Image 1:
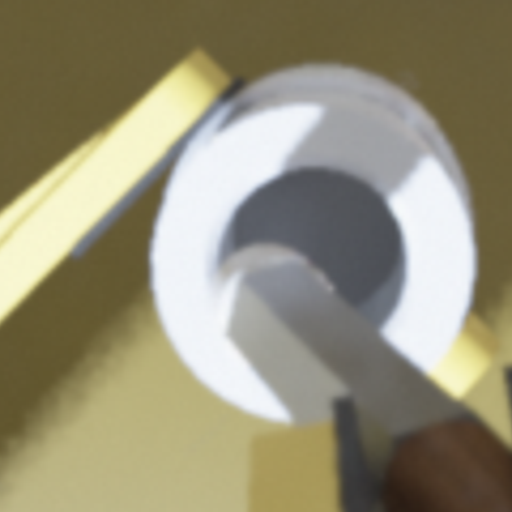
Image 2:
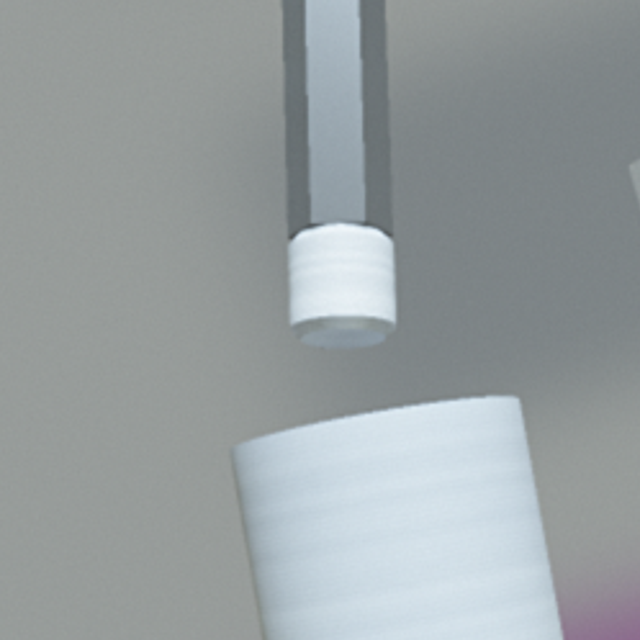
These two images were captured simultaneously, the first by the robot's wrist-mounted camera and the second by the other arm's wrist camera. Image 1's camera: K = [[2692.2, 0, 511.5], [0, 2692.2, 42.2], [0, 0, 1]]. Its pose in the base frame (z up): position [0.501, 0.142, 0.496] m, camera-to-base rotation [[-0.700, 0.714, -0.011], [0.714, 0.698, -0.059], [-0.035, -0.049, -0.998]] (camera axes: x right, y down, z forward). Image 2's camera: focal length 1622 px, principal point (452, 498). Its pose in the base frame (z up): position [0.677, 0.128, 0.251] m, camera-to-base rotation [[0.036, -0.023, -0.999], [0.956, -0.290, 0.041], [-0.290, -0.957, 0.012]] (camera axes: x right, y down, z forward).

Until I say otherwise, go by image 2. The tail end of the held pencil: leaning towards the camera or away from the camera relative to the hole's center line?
Away

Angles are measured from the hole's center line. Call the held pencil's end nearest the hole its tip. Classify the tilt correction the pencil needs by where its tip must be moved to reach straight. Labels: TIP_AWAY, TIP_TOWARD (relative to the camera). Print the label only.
TIP_AWAY

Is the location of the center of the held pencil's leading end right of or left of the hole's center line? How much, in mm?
1.4 mm left

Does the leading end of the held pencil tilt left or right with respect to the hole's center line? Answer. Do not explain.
Left

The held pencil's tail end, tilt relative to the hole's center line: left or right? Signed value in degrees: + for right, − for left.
8

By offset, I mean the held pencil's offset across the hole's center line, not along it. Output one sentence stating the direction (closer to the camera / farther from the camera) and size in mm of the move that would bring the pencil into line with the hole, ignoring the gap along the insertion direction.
Move it 4.4 mm farther from the camera.
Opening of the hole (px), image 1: (313, 264)
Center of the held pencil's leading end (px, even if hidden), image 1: (263, 300)
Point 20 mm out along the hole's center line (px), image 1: (309, 290)
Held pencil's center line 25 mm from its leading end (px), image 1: (310, 348)
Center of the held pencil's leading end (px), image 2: (343, 338)
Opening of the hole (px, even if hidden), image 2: (374, 426)
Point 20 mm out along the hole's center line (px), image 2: (337, 217)
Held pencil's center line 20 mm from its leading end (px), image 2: (337, 128)
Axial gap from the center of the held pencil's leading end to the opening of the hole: 8.0 mm
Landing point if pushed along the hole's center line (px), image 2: (358, 425)
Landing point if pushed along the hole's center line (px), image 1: (266, 289)

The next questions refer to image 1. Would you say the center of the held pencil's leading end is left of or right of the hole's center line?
Left

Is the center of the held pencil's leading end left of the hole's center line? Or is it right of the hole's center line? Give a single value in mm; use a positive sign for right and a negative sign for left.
-4.1
